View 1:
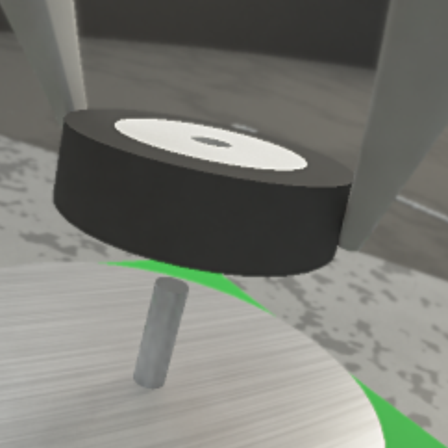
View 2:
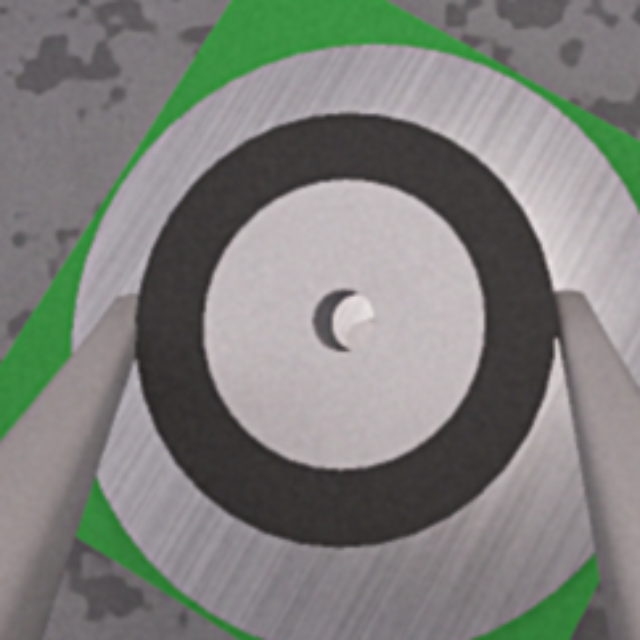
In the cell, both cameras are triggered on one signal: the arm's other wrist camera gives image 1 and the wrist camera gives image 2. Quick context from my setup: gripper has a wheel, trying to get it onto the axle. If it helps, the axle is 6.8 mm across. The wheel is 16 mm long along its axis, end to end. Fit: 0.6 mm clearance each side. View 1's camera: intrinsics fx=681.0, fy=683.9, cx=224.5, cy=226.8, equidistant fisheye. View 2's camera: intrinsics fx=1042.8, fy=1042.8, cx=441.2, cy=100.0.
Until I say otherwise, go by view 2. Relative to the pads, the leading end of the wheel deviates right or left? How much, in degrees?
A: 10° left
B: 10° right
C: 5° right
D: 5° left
C
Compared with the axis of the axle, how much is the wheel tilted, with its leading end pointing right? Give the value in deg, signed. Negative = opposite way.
4
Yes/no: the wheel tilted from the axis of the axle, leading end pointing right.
yes
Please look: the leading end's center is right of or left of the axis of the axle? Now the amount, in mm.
right, 0.1 mm
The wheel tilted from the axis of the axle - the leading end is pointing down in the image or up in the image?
down
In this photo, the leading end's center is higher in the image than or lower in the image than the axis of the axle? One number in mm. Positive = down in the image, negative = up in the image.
-3.2
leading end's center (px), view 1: (194, 220)
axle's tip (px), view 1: (172, 284)
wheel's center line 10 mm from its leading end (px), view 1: (205, 170)
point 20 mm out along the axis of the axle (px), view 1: (196, 188)
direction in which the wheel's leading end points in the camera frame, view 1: [-0.21, 0.94, 0.28]
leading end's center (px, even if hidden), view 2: (360, 322)
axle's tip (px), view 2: (366, 342)
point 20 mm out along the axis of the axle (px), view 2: (355, 347)
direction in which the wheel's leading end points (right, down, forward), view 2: [0.07, 0.23, 0.97]
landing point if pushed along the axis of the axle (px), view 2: (367, 321)
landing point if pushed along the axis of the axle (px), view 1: (179, 280)
